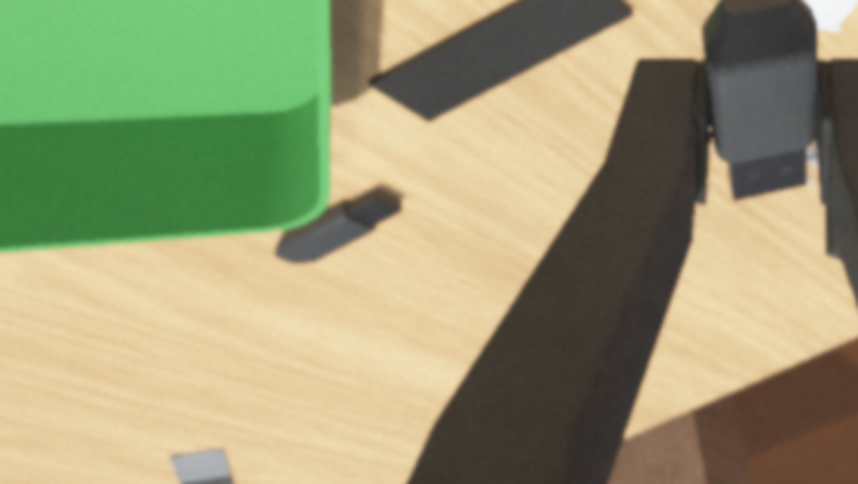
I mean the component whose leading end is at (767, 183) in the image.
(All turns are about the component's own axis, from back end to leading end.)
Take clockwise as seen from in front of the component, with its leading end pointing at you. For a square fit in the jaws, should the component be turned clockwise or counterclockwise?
Counterclockwise
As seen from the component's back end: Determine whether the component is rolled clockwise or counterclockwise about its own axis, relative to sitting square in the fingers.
Counterclockwise
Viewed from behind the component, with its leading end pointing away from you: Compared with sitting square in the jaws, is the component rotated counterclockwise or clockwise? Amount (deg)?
13.5° counterclockwise
